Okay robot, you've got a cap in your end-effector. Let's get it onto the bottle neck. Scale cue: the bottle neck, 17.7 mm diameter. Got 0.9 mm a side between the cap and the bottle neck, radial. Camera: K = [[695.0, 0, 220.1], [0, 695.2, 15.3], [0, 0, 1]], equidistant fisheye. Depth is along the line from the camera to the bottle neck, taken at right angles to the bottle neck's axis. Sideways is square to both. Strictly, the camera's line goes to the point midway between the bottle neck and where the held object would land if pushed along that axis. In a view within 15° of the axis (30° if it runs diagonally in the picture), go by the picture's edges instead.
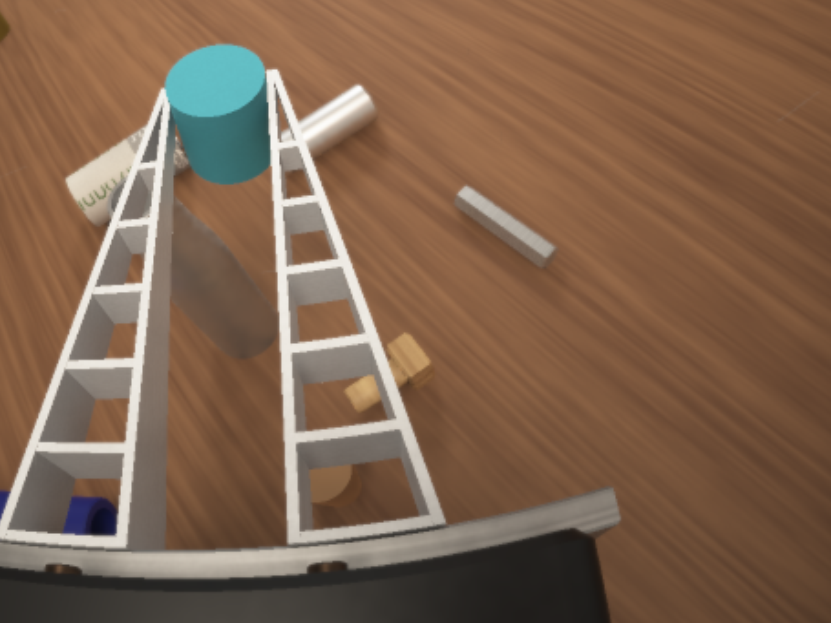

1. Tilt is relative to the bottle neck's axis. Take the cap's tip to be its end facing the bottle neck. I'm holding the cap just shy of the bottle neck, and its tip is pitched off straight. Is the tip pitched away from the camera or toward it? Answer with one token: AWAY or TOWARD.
AWAY
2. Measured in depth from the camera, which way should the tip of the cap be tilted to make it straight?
Toward the camera
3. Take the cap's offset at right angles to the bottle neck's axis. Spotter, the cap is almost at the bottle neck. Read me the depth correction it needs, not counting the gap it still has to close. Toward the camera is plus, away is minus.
-15.4 mm
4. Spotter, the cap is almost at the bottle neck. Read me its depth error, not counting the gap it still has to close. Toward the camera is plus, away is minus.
+15.4 mm
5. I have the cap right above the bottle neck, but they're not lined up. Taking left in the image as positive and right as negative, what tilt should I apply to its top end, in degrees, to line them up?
10°
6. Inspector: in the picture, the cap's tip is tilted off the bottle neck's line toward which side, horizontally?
Left
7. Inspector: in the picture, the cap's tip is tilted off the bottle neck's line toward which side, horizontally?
Left
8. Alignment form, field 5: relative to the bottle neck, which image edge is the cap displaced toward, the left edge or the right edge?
Right edge
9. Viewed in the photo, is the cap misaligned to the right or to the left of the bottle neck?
Right
